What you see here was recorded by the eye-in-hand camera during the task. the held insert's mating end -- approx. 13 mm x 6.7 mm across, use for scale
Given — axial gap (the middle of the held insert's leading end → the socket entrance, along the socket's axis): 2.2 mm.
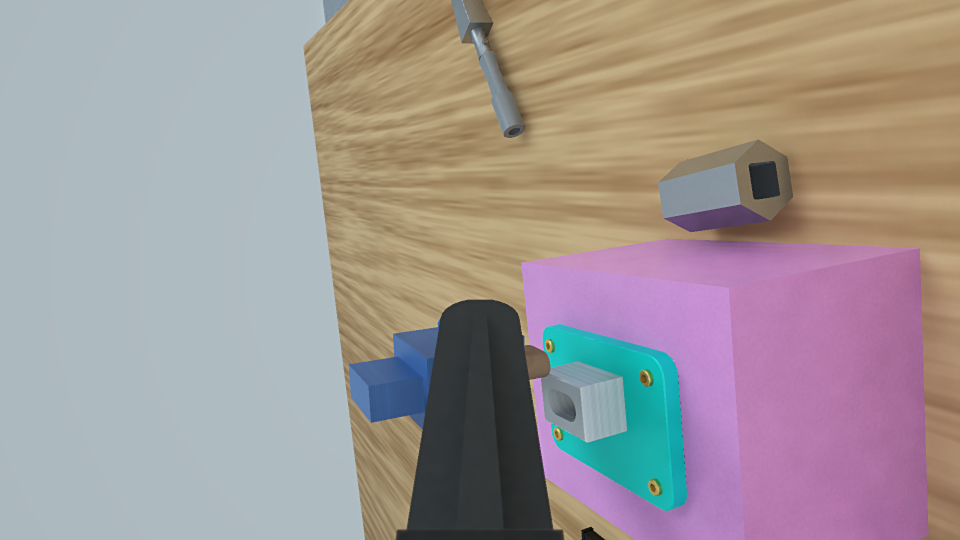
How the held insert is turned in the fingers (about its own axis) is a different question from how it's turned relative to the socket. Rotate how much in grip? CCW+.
-17°

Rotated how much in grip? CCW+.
+17°

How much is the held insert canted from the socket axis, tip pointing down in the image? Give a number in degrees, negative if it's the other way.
2

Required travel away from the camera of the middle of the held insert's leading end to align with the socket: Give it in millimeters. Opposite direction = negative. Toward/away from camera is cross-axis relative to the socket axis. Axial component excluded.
-2.0
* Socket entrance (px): [561, 404]
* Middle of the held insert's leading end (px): [538, 360]
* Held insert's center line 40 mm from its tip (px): [388, 387]
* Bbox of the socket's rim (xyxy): [548, 388, 575, 421]
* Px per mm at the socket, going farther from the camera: 1.9
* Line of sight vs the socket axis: 62°
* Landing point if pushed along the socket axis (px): [545, 358]
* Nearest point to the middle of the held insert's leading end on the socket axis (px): [553, 406]
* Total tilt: 3°
